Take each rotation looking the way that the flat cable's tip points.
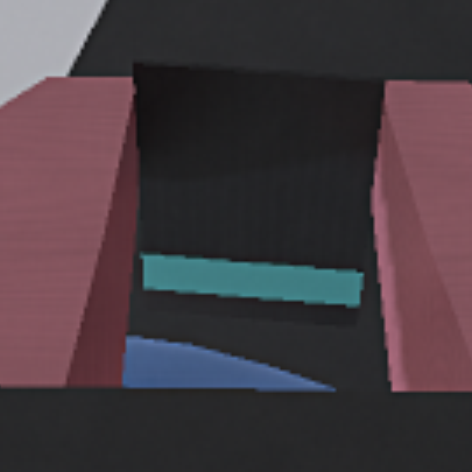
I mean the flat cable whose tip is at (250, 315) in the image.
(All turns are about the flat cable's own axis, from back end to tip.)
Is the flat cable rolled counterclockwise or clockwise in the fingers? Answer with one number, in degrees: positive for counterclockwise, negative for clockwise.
-4.3
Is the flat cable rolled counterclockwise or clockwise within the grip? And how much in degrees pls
4.3° clockwise
